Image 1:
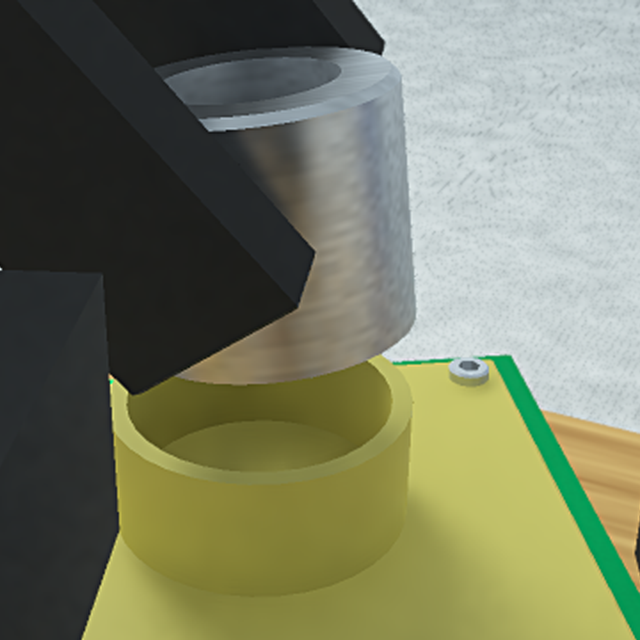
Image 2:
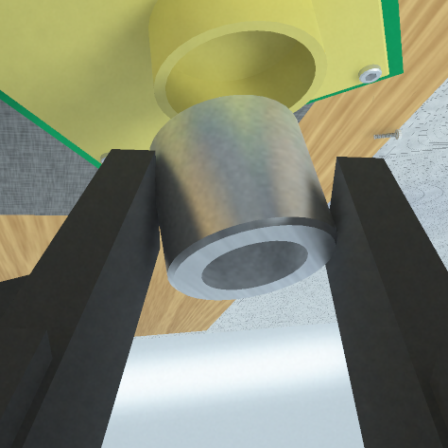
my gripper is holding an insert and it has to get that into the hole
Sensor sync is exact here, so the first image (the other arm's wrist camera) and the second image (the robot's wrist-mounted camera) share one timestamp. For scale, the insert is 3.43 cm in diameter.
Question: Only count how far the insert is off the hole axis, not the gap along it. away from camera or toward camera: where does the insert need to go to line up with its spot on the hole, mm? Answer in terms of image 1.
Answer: away from camera, 6.2 mm
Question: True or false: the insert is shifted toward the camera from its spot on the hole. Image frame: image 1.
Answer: True
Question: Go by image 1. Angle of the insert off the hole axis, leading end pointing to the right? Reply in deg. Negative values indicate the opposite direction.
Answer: 6
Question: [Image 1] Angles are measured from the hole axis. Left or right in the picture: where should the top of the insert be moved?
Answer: Right
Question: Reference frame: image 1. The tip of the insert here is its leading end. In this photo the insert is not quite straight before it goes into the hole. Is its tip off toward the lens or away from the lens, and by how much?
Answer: Toward the lens, 6°
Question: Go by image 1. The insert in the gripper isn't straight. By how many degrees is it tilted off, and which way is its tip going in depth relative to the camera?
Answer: 6°, tip toward the camera
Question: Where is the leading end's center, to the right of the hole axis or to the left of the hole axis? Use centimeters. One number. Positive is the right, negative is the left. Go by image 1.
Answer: 0.19
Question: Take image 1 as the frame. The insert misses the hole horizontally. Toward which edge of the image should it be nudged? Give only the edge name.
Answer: left
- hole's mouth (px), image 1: (259, 396)
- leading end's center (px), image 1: (274, 322)
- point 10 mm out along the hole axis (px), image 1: (258, 329)
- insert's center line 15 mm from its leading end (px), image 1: (260, 203)
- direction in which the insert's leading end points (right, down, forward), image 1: [0.10, 0.89, 0.45]
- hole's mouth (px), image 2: (240, 85)
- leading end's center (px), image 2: (224, 149)
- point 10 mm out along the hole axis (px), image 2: (246, 122)
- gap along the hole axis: 1.43 cm
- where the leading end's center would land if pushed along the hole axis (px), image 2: (216, 97)
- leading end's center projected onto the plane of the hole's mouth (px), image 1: (274, 422)
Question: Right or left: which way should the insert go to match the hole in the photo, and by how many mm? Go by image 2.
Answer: Right, 5.9 mm
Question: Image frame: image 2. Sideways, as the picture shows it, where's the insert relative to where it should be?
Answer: Too far left
